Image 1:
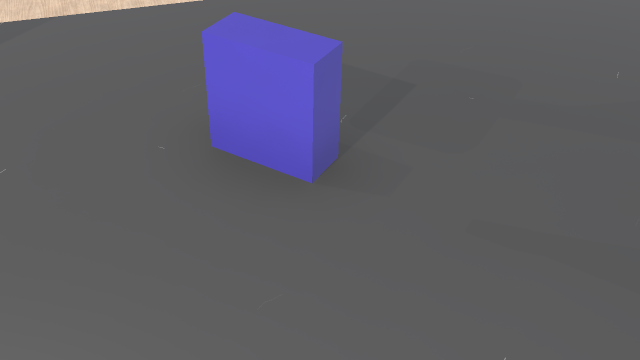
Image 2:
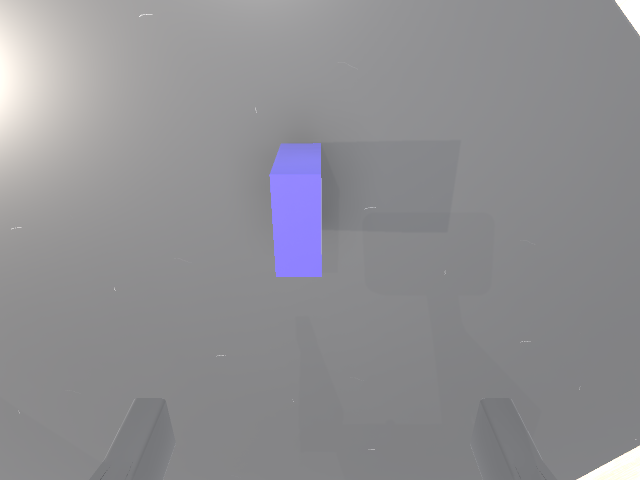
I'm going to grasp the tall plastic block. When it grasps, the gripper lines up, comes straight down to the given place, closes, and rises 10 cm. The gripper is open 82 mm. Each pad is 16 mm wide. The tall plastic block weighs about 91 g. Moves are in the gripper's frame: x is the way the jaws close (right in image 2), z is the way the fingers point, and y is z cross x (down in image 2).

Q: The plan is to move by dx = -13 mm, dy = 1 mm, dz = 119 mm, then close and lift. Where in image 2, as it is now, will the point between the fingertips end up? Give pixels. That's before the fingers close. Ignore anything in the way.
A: (298, 232)

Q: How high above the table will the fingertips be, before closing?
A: 69 mm

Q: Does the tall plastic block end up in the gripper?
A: No.
